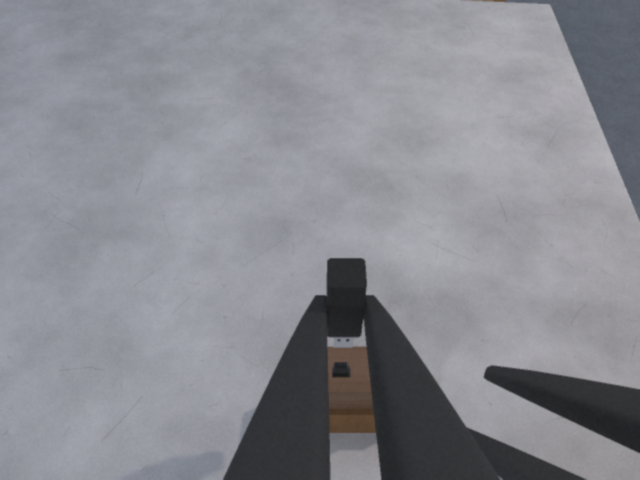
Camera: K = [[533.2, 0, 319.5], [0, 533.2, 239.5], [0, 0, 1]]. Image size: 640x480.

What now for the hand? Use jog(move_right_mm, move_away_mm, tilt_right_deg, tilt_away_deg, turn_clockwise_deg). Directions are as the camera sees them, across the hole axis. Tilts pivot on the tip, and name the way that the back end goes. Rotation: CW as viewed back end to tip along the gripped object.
jog(0.1, 0.0, 0, 0, 0)
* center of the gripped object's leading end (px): (342, 340)
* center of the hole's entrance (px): (341, 369)
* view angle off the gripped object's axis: 31°
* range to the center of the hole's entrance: 24.7 cm
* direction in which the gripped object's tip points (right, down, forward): [0.00, 0.67, 0.74]
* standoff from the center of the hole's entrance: 0.0252 m
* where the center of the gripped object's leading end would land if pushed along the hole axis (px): (340, 369)
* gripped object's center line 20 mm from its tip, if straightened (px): (344, 312)
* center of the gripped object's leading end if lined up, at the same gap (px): (342, 339)
